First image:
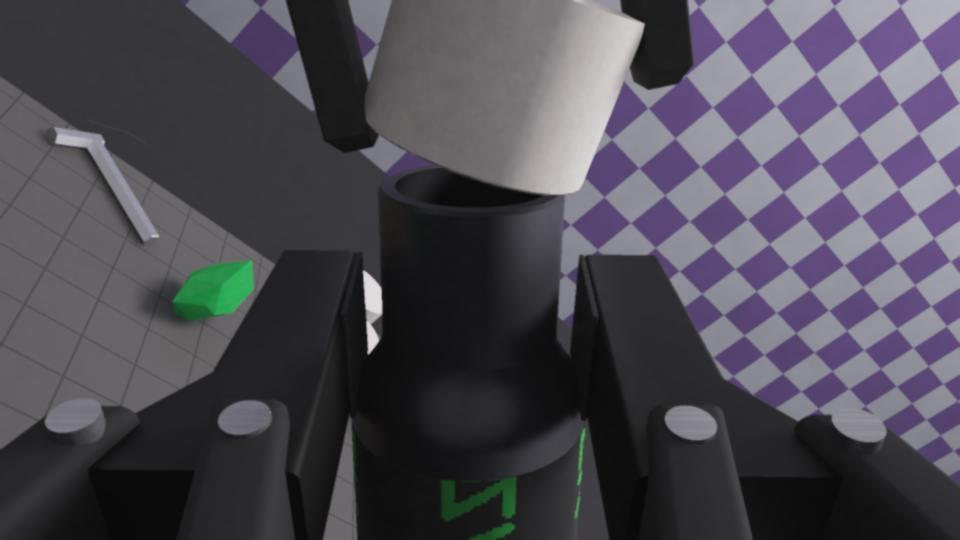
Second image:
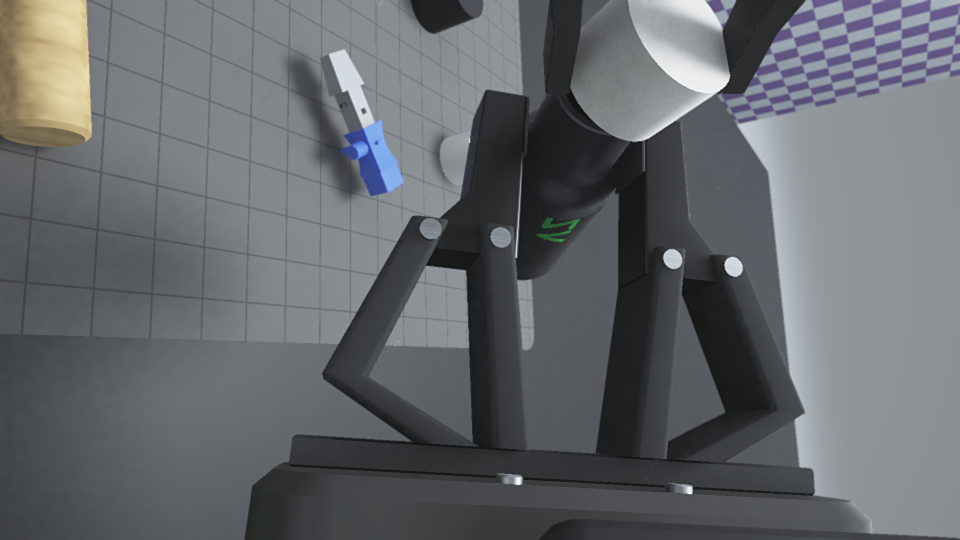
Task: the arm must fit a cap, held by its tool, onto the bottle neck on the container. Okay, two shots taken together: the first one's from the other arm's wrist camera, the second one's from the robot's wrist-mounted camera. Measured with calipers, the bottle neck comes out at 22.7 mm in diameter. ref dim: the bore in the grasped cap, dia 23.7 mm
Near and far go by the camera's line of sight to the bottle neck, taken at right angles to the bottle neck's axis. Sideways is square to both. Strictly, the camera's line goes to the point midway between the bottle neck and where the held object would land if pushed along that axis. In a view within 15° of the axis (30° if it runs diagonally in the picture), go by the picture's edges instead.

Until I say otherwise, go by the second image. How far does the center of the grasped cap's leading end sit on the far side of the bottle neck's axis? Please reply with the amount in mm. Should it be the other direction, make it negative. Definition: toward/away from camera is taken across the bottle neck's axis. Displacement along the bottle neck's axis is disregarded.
-2.3

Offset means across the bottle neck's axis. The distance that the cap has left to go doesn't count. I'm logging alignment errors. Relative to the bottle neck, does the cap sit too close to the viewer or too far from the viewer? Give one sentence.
It sits too close to the viewer.

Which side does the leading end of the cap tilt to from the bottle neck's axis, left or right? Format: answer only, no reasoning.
Left
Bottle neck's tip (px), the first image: (471, 185)
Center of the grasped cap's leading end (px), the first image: (472, 146)
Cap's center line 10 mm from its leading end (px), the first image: (501, 62)
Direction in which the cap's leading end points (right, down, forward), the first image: [-0.32, 0.87, 0.37]
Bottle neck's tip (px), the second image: (604, 91)
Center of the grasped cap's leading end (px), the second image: (614, 85)
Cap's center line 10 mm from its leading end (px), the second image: (647, 57)
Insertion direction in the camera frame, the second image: [-0.21, 0.39, 0.90]
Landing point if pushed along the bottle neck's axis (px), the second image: (604, 100)
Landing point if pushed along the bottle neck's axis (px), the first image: (471, 191)
